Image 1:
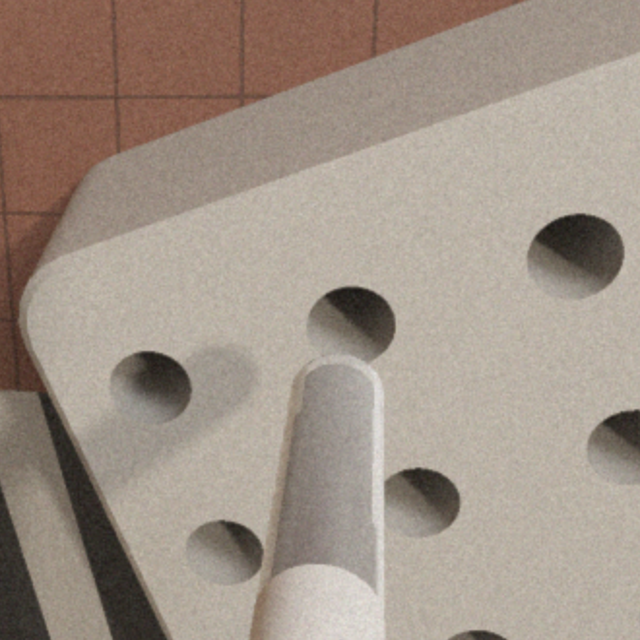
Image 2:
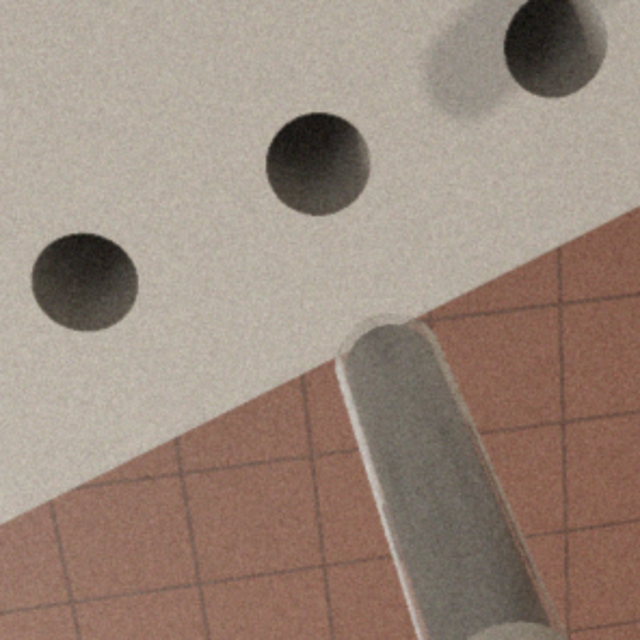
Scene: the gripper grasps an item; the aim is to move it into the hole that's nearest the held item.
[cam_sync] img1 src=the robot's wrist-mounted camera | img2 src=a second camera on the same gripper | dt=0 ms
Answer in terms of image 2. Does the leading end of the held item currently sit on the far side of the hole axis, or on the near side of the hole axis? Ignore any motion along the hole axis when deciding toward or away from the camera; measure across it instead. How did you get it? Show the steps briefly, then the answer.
Image 2: leading end at (387, 356), hole at (318, 165)
Image 1: leading end at (336, 392), hole at (351, 326)
Let g be the gap along the axis, d the offset away from image 2's camera, and s the offset to the right in image 2
s ≈ -0.2 mm
In image 2 it looks 16.7 mm out along the axis: 0.29 g + 0.96 d = 16.7
In image 1 it looks 6.5 mm out along the axis: 0.42 g - 0.89 d + 0.19 s = 6.5
Solving: g = 32.0 mm, d = 7.7 mm
Answer: far side
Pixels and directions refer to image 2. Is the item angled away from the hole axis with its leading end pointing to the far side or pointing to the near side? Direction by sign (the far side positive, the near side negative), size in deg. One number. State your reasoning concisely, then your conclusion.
If it were straight, the item would be seen about 25° from end-on
It's seen about 30° from end-on
Its rear end leans 30 - 25 = 5° to the far side, so its leading end points to the near side
Answer: -5
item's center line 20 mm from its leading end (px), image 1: (329, 481)
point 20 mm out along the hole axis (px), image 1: (350, 404)
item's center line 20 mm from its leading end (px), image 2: (434, 484)
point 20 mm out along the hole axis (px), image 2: (342, 229)
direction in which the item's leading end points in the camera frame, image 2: [-0.21, -0.55, 0.81]
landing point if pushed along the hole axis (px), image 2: (342, 235)
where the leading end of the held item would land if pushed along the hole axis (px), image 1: (339, 268)
